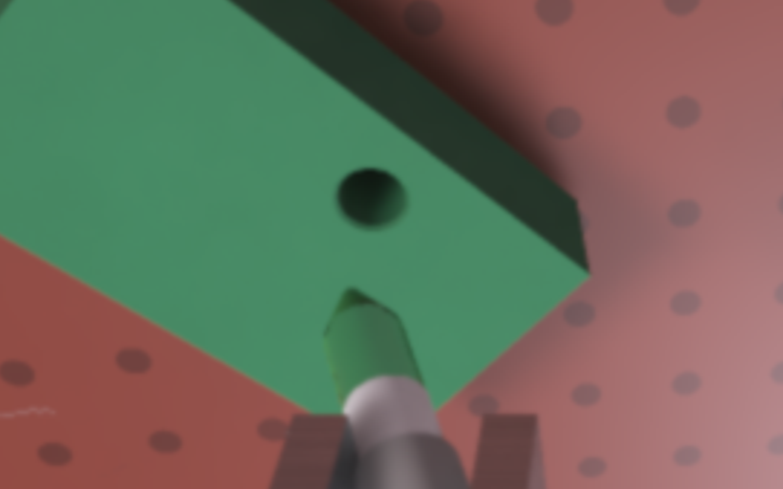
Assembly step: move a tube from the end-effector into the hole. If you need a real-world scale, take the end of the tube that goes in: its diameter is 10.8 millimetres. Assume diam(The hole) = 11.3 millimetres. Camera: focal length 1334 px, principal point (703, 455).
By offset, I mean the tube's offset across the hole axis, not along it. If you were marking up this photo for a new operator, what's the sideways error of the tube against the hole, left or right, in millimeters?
Left, 3 mm
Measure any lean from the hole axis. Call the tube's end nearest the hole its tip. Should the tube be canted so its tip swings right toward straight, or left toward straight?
Right
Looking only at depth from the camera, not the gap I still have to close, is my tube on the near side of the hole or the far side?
It's on the near side.
